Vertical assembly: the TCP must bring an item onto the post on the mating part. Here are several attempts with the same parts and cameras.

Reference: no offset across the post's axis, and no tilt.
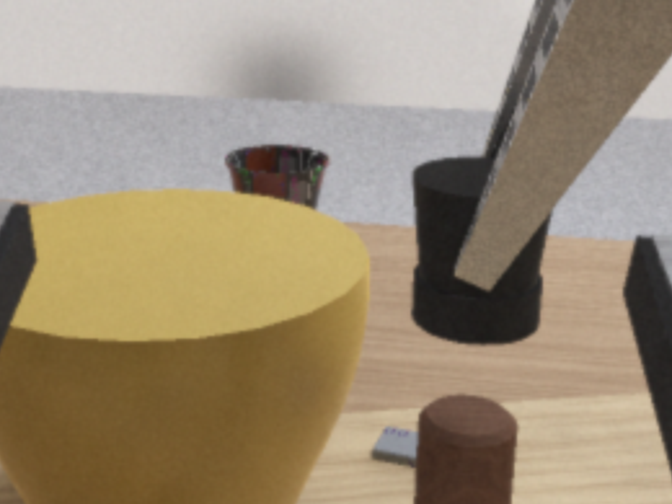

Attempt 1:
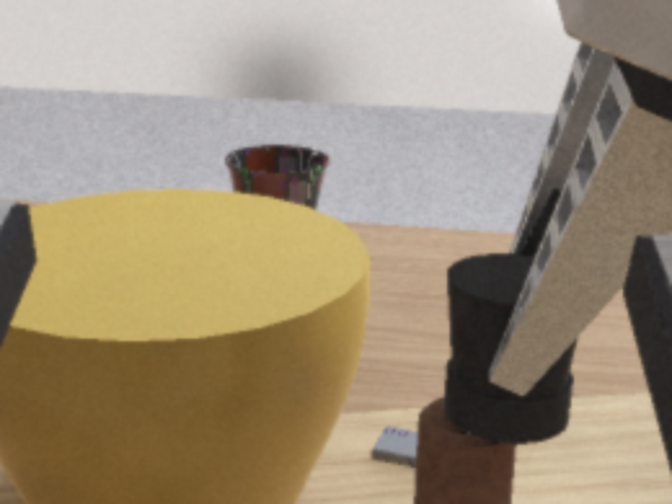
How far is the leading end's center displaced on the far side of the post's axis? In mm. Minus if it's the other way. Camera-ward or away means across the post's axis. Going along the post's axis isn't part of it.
-0.2

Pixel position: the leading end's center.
(505, 413)

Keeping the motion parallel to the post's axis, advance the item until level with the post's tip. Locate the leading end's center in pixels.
(505, 418)

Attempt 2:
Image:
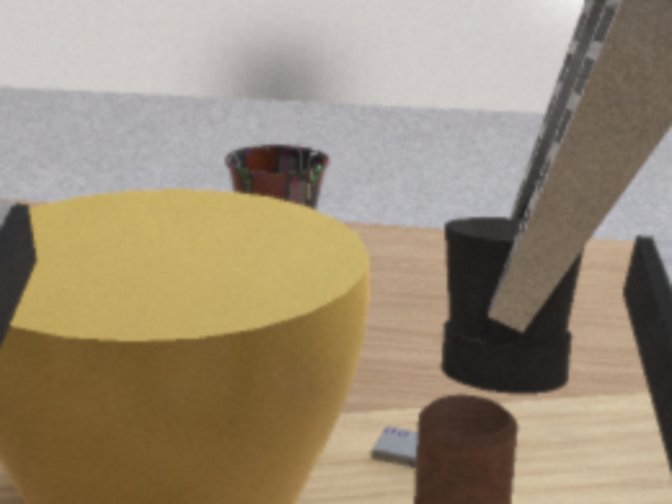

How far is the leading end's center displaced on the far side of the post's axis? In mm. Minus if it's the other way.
-0.2

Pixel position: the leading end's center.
(503, 374)

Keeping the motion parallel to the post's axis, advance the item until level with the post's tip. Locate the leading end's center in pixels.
(500, 417)

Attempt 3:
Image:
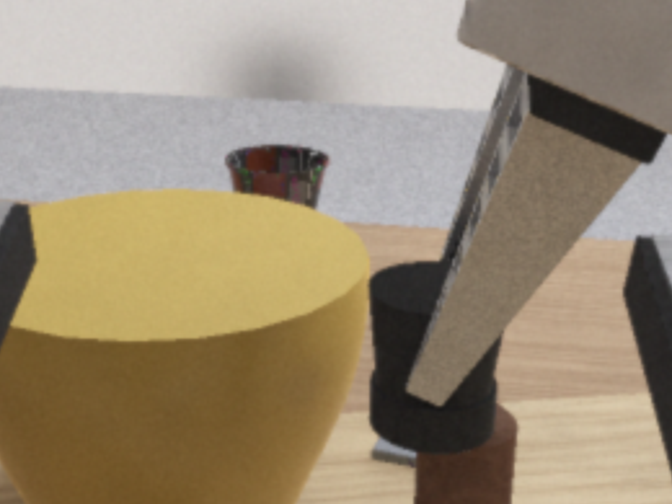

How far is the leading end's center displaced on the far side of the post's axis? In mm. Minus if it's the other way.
-5.5

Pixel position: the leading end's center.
(431, 422)

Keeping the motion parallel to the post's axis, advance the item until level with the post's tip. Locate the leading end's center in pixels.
(431, 423)

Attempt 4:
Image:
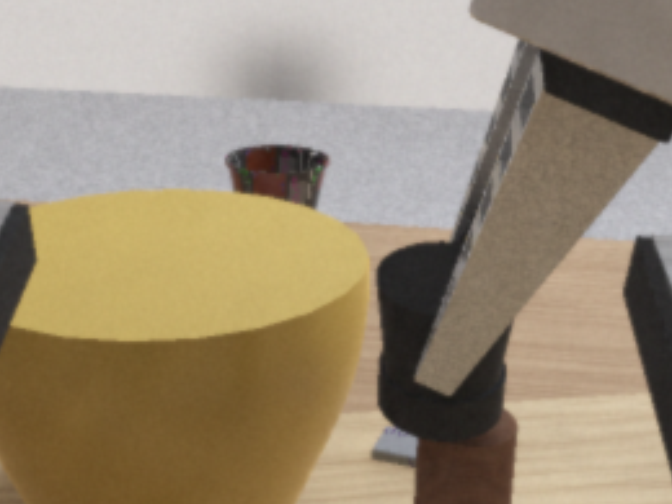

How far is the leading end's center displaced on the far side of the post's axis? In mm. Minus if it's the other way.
-3.9

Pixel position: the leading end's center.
(439, 402)

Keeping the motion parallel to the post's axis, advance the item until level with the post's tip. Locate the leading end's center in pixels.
(438, 420)

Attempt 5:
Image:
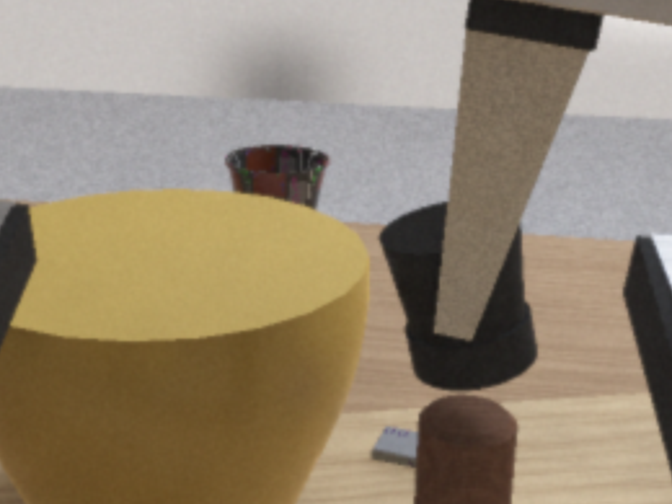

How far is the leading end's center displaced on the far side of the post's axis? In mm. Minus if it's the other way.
0.0

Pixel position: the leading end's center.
(475, 360)

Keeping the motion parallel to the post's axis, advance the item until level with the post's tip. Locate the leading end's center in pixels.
(471, 414)

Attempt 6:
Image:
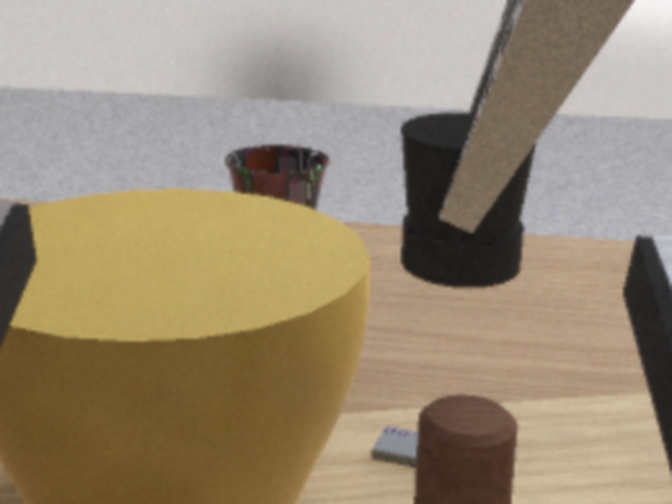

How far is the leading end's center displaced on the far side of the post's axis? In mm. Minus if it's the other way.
17.7

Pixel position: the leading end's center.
(460, 264)

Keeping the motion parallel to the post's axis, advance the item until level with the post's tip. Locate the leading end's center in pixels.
(453, 375)

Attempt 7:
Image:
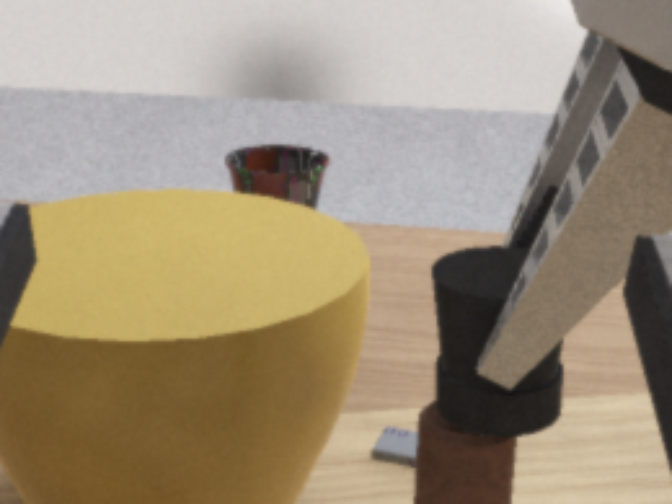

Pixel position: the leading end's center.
(497, 406)

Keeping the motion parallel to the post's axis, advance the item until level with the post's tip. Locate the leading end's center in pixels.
(496, 416)
